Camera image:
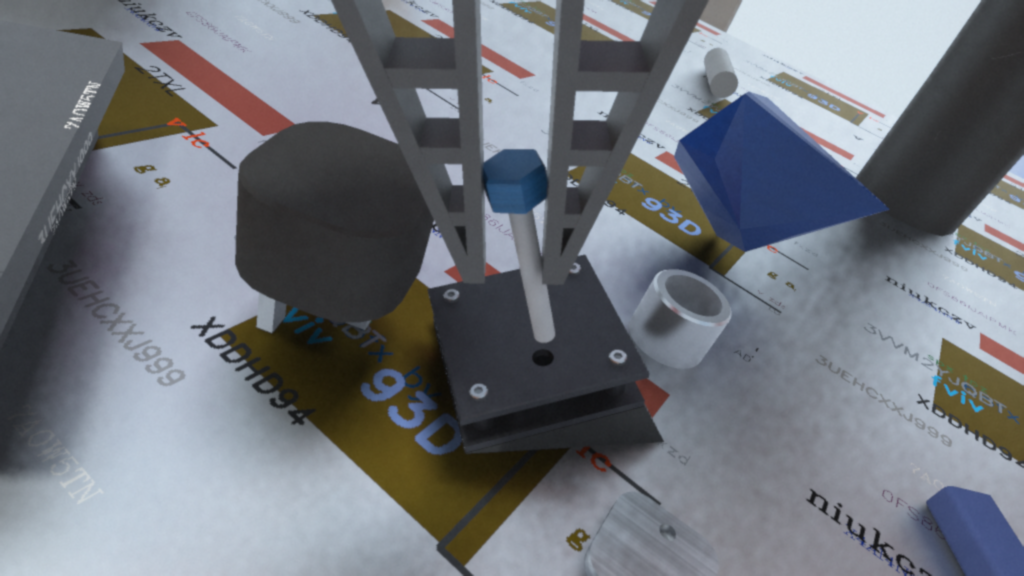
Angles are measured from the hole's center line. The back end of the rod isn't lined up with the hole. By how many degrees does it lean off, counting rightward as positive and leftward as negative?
-6.8°
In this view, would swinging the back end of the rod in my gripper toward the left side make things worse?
Yes
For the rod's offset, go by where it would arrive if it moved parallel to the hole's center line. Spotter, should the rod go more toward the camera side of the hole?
No
